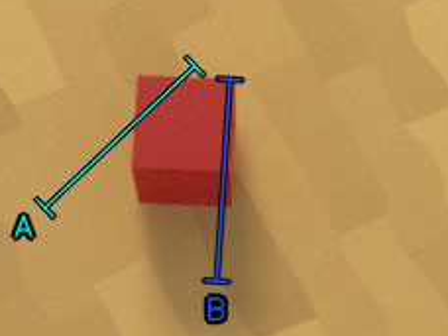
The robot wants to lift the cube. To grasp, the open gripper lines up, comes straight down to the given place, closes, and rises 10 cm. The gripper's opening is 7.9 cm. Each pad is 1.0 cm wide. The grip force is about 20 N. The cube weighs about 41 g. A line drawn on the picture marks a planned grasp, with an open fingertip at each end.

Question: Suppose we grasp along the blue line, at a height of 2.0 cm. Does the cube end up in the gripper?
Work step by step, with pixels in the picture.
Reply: Open fingertips: (216, 281) and (230, 79)
Way in: clear.
The fingers overlap it by 1.5 cm from their tips.
Width at the pads: 3.5 cm
Once gripped, the pads press on it about 5° from head-on.
Weight: about 41 g
Center of mass: (185, 142), 1.6 cm horizontally from the middle of where it's gripped
The pads can hold that.
Answer: Yes.
